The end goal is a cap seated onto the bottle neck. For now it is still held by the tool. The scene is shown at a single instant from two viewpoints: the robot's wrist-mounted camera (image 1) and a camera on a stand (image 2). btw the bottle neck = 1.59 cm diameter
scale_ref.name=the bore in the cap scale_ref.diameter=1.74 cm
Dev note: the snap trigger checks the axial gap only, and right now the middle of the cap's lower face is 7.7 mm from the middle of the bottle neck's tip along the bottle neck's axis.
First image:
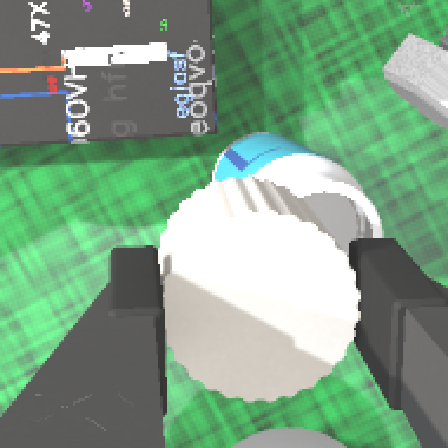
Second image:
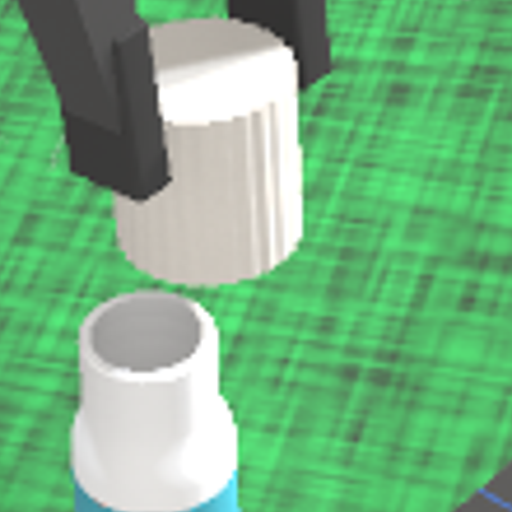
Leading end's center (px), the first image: x=242, y=258
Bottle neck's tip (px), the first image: x=324, y=239
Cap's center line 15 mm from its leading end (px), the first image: x=253, y=290
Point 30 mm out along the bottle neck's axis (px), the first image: x=375, y=287
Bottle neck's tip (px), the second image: x=146, y=334
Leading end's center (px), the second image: x=209, y=230
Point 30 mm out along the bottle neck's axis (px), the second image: x=134, y=127
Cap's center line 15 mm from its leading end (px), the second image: x=202, y=122
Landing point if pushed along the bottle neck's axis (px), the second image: x=211, y=280
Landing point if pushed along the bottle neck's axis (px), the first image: x=236, y=248
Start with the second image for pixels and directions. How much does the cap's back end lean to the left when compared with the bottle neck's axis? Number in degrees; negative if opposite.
1
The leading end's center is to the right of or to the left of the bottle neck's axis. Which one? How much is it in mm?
7.8 mm right
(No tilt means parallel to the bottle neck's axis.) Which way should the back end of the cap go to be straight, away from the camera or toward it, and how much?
Toward the camera, 3 degrees.
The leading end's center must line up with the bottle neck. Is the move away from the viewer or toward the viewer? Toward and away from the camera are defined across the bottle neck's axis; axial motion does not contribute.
Toward
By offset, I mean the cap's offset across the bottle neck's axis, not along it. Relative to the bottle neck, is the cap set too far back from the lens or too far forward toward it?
Too far back from the lens, 8.8 mm.
